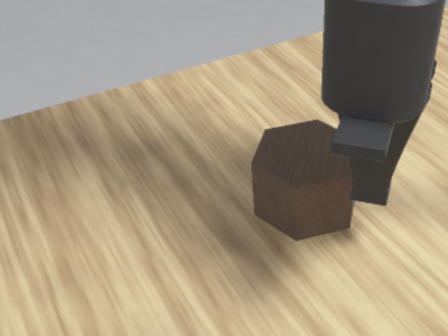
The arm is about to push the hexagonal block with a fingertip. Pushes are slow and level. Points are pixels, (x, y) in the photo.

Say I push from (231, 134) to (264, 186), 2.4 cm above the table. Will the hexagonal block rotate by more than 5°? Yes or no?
Yes
